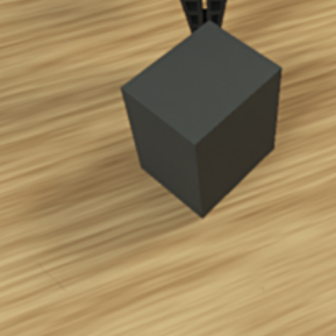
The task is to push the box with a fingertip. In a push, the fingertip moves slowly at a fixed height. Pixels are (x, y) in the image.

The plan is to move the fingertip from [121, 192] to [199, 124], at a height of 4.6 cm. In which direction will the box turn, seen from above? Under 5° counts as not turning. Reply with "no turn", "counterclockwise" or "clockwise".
no turn
